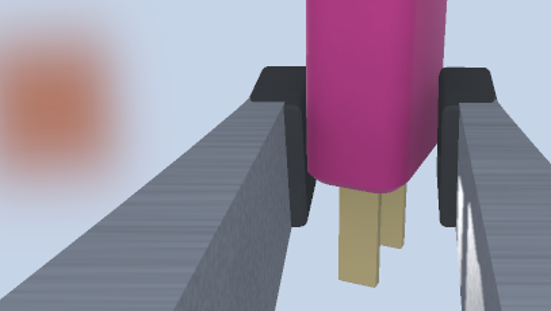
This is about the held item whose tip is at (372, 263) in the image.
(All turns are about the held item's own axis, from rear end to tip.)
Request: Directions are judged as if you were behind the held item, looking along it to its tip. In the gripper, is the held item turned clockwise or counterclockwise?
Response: clockwise
